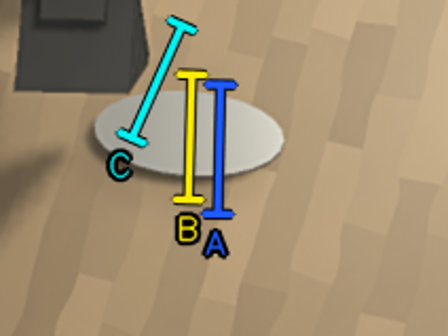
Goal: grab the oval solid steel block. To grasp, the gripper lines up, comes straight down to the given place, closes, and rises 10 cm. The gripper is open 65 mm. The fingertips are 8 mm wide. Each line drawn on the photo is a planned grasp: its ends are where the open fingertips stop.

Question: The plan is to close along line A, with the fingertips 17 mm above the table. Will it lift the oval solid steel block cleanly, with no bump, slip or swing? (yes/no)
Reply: no
